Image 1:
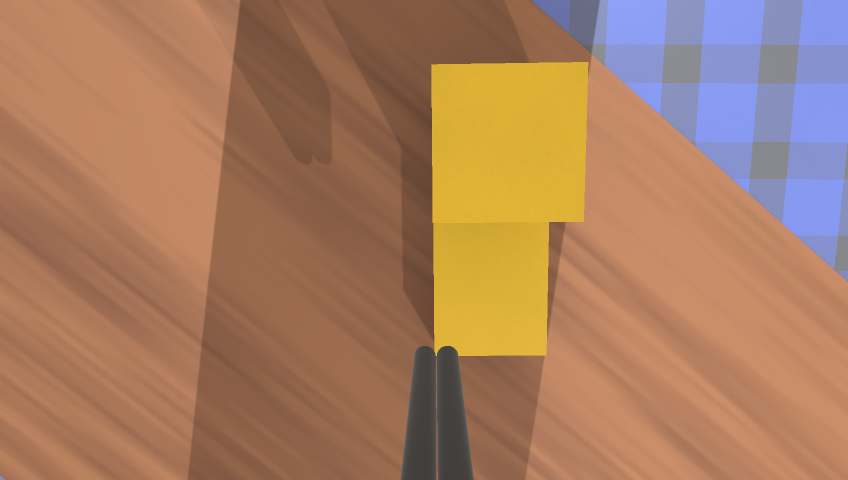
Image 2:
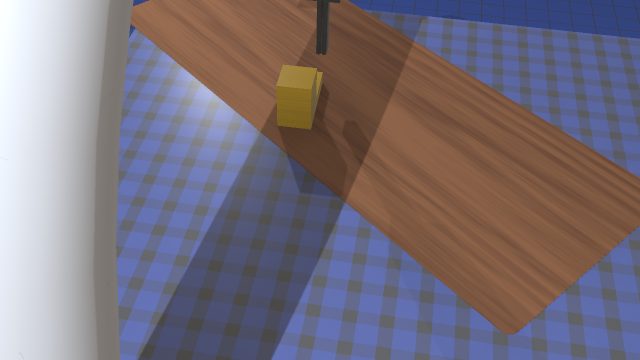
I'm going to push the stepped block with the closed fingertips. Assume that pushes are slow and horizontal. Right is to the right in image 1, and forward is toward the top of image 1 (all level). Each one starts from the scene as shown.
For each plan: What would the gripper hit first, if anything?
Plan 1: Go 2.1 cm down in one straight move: Nothing
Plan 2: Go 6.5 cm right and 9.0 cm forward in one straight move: The stepped block
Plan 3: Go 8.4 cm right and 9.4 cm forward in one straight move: The stepped block
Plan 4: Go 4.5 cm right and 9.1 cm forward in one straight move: The stepped block
